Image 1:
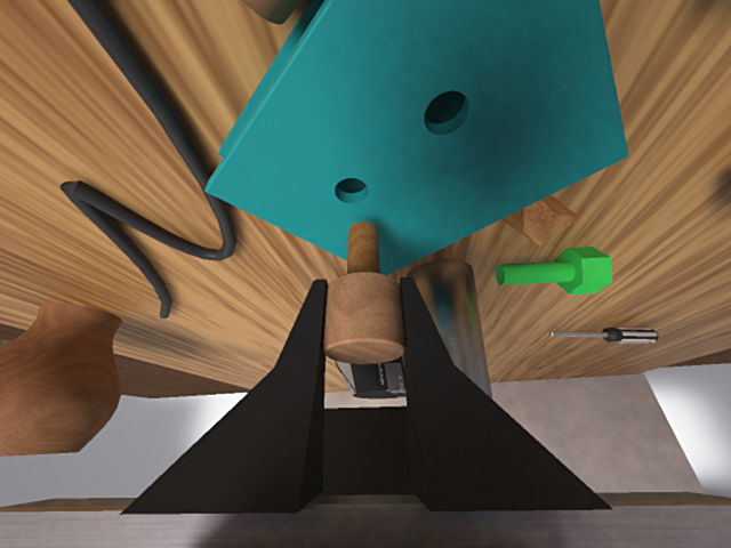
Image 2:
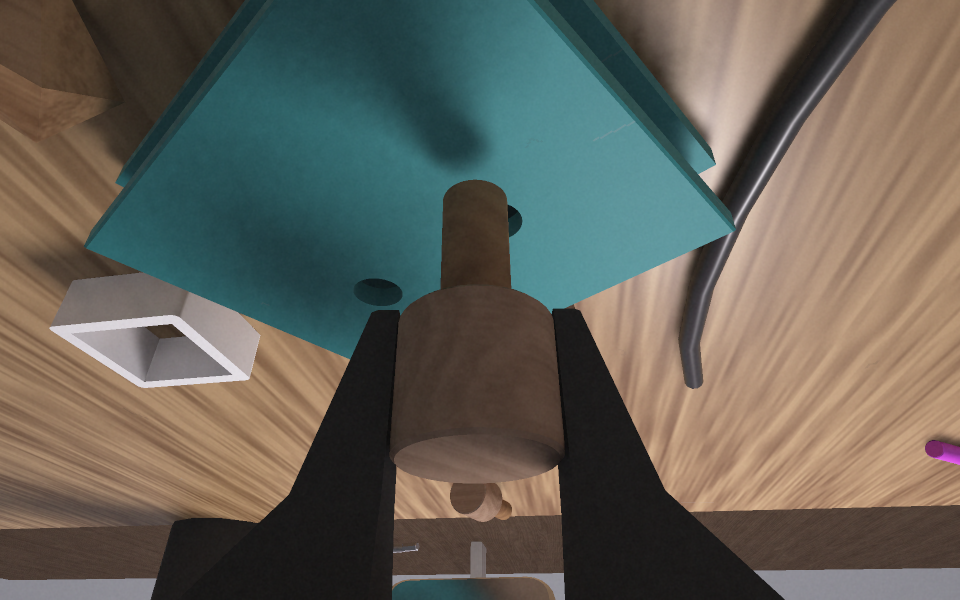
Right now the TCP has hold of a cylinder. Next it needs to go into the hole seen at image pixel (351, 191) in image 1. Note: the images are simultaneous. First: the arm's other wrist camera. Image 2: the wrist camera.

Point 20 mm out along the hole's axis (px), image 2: (493, 334)
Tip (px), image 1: (363, 232)
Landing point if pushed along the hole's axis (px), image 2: (475, 173)
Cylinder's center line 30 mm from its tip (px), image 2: (476, 414)
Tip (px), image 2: (475, 202)
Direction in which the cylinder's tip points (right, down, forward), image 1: [-0.01, -0.85, 0.53]
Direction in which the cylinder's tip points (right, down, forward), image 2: [-0.01, -0.85, 0.53]

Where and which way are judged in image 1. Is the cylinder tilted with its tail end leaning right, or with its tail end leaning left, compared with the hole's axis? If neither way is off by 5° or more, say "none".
none
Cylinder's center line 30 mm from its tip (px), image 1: (364, 332)
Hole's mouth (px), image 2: (493, 222)

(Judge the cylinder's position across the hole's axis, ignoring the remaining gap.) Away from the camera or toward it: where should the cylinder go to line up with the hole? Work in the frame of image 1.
Toward it

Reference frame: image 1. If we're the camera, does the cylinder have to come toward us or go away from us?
toward us
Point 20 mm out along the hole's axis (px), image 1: (352, 253)
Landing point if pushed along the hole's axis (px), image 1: (362, 217)
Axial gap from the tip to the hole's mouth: 5.5 mm

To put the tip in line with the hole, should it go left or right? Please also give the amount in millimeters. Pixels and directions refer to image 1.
Left, 3.0 mm

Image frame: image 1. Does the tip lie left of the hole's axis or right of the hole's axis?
Right

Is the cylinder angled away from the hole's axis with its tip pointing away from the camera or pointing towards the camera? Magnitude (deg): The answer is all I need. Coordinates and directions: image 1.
Away, 2°

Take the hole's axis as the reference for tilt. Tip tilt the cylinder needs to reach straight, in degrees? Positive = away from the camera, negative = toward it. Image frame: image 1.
-2°

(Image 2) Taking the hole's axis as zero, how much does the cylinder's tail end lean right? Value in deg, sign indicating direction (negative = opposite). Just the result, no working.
1

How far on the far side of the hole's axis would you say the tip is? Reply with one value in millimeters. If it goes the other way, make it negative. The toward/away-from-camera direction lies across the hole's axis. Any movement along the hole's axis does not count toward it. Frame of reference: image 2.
-10.3
